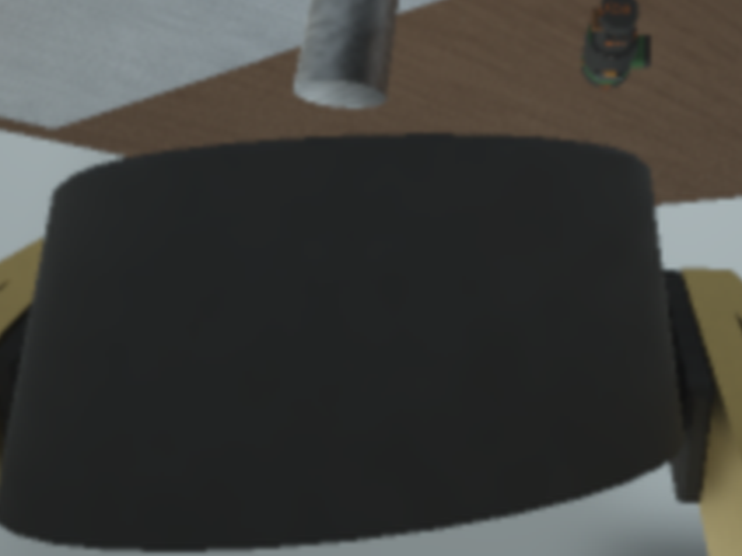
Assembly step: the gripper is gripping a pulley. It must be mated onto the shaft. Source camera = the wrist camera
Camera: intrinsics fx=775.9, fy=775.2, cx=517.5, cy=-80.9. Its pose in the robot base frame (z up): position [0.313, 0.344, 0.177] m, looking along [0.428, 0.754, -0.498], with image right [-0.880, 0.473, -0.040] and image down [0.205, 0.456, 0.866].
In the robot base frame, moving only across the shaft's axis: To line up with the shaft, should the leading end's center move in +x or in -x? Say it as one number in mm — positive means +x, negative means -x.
3.1
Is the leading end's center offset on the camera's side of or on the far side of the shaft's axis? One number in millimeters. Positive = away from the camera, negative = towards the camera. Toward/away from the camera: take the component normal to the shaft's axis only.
0.0
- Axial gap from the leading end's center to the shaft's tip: 8.0 mm
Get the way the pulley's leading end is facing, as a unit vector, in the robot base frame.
[0.05, -0.12, -0.99]
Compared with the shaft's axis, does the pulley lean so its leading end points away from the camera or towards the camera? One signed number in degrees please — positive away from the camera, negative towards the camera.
-3
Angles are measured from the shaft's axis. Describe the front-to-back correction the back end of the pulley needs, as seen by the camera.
Leaning toward the camera
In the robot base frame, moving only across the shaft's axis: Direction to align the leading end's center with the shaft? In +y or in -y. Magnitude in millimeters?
-y, 2.7 mm
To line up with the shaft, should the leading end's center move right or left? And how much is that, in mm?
Left, 4.1 mm
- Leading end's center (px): (371, 182)
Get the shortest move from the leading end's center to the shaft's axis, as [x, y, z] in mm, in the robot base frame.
[3.1, -2.7, 0.0]
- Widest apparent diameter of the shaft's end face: 93 px
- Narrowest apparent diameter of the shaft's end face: 26 px
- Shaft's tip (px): (340, 94)
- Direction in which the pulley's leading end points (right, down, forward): [-0.06, -0.90, 0.42]
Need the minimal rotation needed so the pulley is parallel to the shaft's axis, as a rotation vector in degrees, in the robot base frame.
[7, 3, 0]
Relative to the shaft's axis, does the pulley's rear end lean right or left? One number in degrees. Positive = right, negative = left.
6
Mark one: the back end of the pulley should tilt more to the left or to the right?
left
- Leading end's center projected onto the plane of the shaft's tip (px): (382, 98)
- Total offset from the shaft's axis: 4.1 mm
